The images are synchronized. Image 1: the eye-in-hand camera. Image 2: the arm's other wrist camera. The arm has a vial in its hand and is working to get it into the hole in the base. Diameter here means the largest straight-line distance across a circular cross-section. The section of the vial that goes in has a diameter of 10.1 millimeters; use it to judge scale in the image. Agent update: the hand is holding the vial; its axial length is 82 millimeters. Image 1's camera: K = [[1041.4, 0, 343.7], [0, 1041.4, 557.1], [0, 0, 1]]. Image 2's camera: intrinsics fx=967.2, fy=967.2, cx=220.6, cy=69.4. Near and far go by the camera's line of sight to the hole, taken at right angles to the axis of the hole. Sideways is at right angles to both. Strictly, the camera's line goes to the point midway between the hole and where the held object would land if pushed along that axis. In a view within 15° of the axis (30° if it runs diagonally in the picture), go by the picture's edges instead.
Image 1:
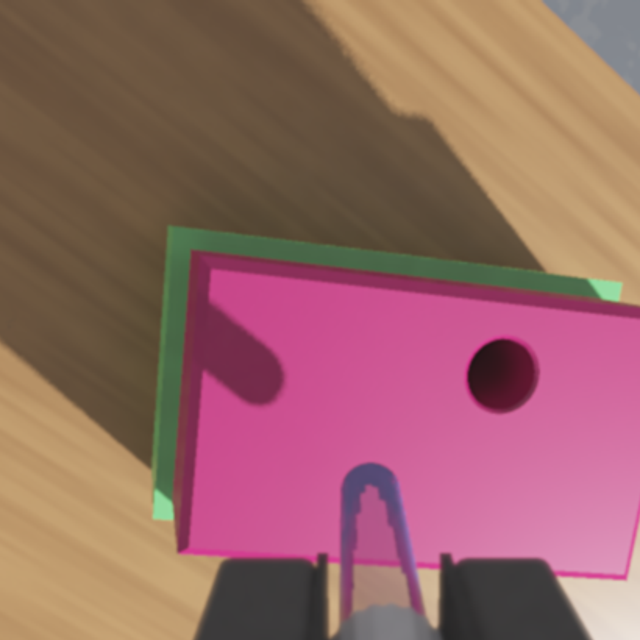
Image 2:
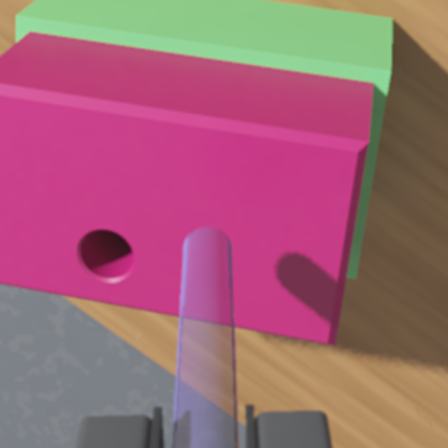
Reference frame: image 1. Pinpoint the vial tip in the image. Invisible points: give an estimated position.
[370, 490]
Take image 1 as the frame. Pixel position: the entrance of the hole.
[502, 375]
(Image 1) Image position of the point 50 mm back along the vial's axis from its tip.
[380, 594]
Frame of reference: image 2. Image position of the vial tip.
[207, 246]
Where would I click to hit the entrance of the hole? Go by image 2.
[106, 255]
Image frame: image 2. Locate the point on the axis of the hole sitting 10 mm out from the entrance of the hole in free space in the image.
[93, 278]
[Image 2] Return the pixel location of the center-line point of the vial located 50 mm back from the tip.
[206, 404]
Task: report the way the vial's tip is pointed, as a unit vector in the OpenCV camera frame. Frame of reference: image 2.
[-0.01, -0.33, 0.94]
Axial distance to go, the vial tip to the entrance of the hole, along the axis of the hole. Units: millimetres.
19 mm
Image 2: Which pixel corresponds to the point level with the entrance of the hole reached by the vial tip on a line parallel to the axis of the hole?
[223, 203]
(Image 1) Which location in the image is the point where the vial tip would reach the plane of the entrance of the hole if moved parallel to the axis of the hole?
[349, 464]
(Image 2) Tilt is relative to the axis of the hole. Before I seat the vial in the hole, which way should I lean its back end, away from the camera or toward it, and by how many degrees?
Away from the camera, by 5 degrees.
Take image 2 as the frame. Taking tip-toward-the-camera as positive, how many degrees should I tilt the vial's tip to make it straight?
5 degrees
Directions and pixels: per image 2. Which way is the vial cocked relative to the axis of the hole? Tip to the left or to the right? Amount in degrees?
Left, 9 degrees
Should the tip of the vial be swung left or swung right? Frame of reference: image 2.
It should be swung right.
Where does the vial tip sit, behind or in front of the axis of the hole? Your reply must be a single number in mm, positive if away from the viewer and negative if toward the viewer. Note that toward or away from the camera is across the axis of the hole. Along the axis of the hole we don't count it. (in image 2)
-26
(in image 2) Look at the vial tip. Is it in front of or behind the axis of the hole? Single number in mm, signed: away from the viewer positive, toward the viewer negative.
-26
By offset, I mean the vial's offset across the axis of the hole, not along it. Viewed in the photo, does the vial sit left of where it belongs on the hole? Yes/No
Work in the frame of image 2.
No
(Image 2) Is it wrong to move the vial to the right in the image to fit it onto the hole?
Yes
